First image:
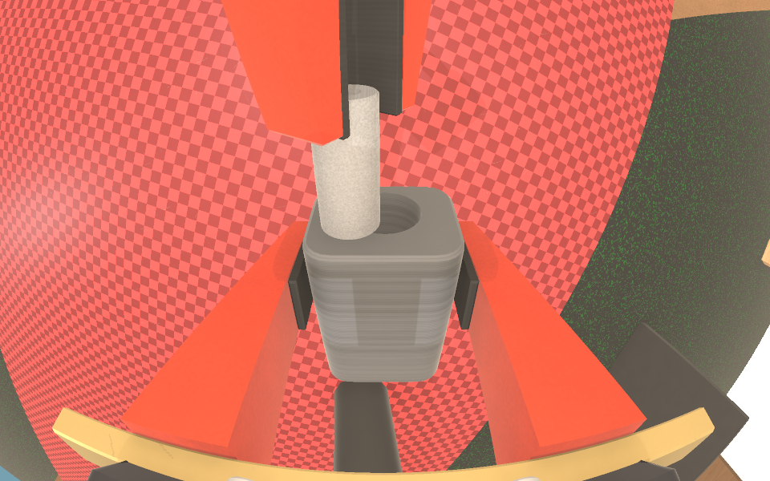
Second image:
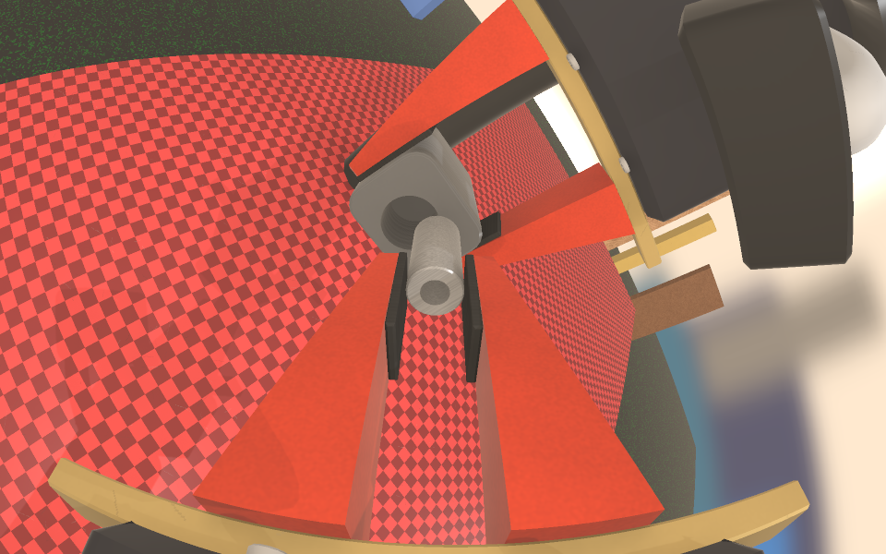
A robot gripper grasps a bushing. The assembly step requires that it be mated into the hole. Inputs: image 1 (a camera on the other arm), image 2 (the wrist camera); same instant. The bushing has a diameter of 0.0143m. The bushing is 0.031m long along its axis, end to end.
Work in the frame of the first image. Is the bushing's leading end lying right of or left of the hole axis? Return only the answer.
left

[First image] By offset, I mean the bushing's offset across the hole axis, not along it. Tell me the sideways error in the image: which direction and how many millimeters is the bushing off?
Left, 9 mm

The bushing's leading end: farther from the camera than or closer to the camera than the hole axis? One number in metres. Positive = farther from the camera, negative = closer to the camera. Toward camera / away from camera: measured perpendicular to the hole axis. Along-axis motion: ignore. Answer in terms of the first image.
-0.004

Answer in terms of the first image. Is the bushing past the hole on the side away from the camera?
No
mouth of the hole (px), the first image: (385, 211)
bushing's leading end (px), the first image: (350, 221)
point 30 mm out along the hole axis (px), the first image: (385, 92)
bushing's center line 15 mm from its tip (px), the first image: (346, 164)
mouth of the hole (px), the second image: (410, 223)
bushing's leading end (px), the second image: (436, 237)
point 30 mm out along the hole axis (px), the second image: (400, 273)
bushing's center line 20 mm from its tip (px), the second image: (435, 269)
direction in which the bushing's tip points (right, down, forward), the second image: [0.01, -0.52, 0.86]
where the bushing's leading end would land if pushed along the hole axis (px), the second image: (436, 236)
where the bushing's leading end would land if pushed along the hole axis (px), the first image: (350, 221)
